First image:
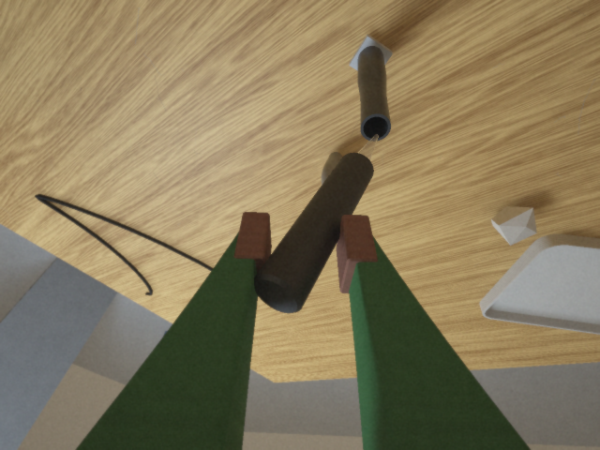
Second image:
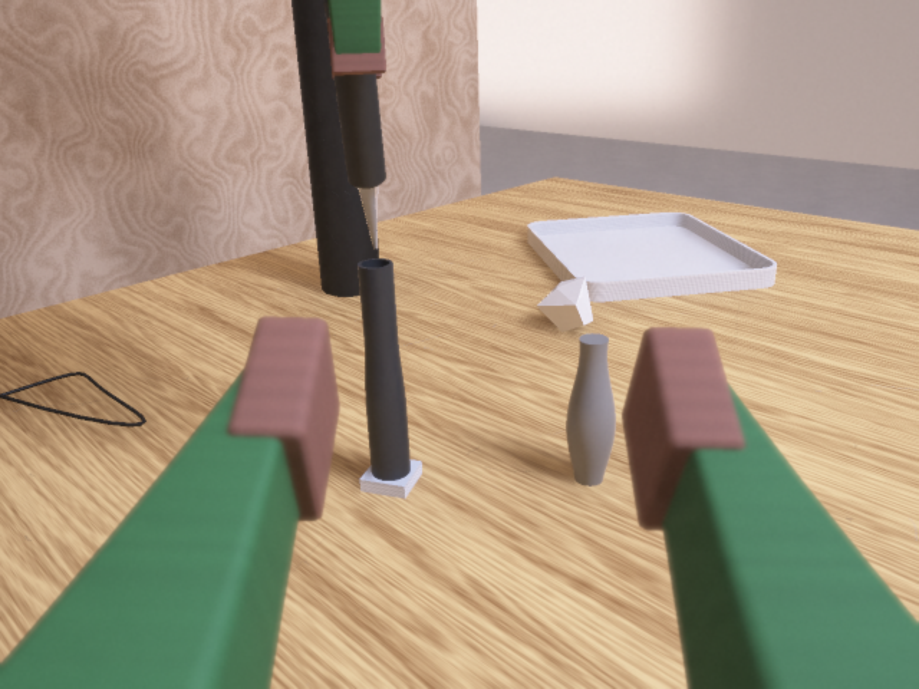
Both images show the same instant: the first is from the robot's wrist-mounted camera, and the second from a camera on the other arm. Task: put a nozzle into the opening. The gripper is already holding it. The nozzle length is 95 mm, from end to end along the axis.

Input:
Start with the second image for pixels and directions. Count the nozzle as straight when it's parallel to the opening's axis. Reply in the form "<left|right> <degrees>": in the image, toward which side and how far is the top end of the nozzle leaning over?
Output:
left 2

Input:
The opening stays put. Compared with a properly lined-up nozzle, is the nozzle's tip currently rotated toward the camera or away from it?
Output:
The tip is rotated 18° away from the camera.

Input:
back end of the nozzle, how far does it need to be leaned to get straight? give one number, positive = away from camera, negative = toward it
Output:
+18°
